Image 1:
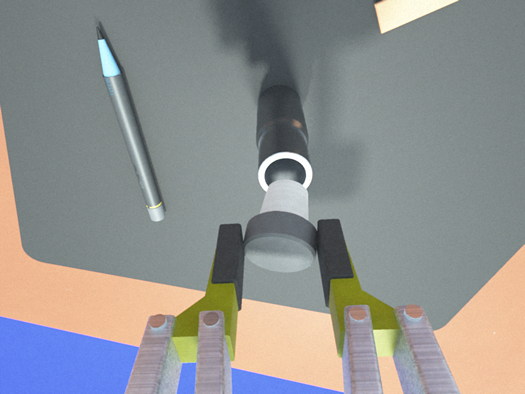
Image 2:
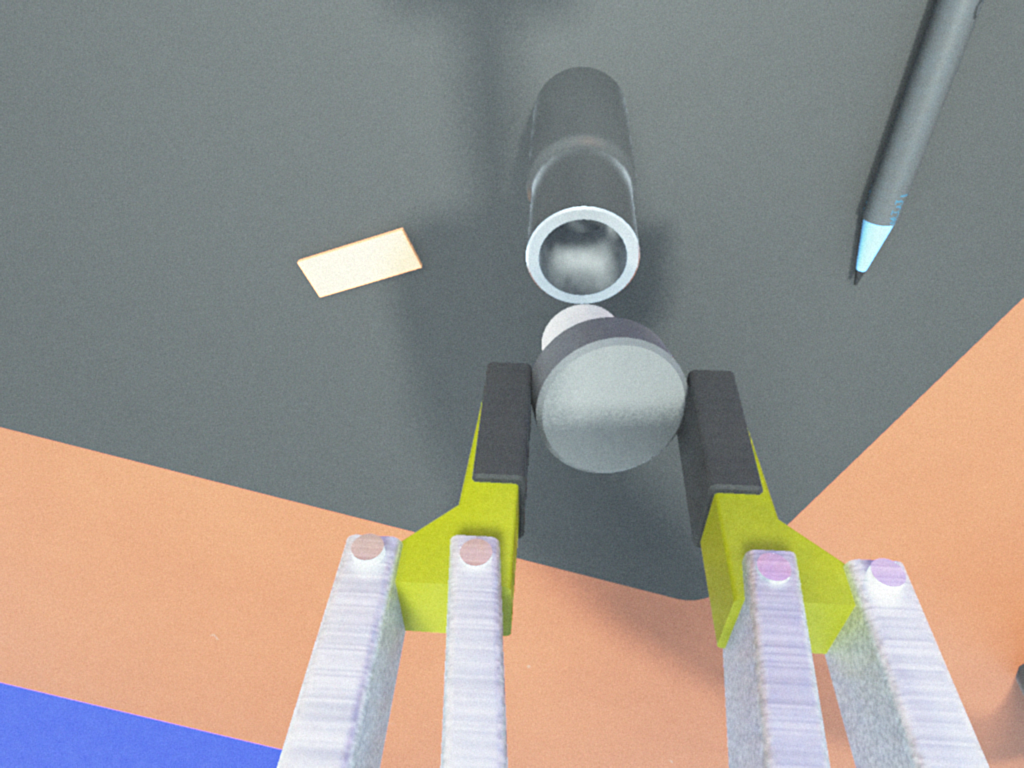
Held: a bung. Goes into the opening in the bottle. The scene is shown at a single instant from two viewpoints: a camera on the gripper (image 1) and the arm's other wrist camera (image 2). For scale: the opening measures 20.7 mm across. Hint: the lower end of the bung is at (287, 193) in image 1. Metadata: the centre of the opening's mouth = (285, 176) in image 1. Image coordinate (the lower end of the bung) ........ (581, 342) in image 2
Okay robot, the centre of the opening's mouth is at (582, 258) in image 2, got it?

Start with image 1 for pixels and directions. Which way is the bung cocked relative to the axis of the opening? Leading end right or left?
right
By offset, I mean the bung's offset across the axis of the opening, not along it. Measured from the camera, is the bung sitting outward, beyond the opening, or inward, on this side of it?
Inward
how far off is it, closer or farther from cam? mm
closer, 6.4 mm
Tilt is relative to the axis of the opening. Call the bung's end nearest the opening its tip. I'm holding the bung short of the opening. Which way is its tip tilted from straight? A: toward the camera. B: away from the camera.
A
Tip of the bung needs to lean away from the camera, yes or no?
Yes
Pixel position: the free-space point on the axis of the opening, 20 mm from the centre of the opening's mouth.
(287, 201)
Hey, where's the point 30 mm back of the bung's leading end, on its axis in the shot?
(278, 255)
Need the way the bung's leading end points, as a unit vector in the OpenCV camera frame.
[0.15, -0.78, 0.61]
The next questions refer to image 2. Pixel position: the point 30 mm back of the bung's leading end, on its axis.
(613, 410)
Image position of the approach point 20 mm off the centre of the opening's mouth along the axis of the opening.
(583, 309)
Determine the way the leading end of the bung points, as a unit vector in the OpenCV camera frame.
[-0.11, -0.47, 0.88]
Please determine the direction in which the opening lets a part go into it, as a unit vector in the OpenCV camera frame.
[0.06, -0.68, 0.73]
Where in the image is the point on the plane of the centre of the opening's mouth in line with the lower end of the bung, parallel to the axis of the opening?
(580, 281)
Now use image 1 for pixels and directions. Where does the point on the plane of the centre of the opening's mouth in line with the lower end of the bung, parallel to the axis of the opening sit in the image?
(284, 164)
